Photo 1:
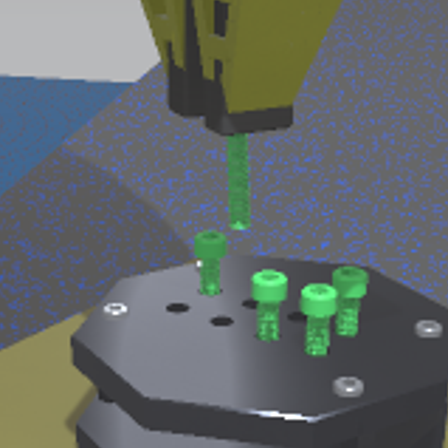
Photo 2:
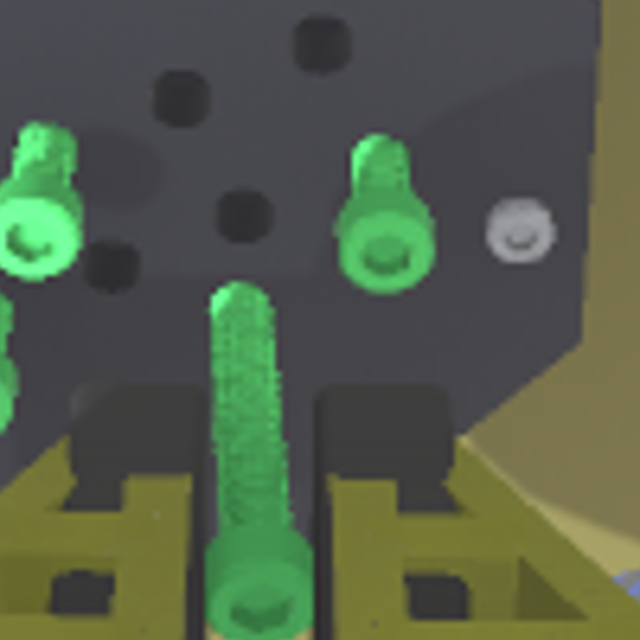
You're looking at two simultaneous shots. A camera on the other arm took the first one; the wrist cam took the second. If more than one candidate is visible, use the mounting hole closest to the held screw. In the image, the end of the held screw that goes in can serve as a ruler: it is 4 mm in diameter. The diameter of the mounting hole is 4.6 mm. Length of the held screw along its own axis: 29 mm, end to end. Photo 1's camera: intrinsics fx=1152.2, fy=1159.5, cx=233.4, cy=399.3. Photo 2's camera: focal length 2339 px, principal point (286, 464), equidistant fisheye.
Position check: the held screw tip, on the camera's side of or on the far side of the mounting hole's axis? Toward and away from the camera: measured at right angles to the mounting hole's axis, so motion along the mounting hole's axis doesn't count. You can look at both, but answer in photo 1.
Camera's side
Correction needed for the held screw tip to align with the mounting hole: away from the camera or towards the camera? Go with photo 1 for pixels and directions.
Away
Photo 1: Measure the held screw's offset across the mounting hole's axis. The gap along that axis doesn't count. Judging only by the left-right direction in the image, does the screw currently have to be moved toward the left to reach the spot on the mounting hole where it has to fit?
No
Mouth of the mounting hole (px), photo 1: (253, 303)
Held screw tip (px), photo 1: (239, 226)
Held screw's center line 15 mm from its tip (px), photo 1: (237, 143)
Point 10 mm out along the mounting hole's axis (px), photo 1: (254, 254)
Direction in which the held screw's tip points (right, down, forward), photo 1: [0.03, 0.90, 0.44]
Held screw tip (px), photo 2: (240, 308)
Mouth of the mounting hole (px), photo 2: (243, 216)
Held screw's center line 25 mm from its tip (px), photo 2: (257, 560)
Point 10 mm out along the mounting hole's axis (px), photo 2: (241, 297)
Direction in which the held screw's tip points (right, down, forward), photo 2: [-0.05, -0.60, 0.80]
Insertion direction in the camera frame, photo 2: [0.00, -0.62, 0.78]
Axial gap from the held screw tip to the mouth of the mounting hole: 16.0 mm
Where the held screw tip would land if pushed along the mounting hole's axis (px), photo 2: (243, 176)
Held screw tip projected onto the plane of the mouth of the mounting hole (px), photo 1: (238, 307)
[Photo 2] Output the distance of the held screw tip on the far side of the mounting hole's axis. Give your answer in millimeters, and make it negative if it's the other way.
-3.3
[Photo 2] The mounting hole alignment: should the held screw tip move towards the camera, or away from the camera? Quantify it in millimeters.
Away, 3.3 mm
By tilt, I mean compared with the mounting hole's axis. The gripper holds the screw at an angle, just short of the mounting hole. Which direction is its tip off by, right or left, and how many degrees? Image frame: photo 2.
Left, 3 degrees
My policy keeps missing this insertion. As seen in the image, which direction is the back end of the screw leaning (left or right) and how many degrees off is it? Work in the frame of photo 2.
Right, 3 degrees
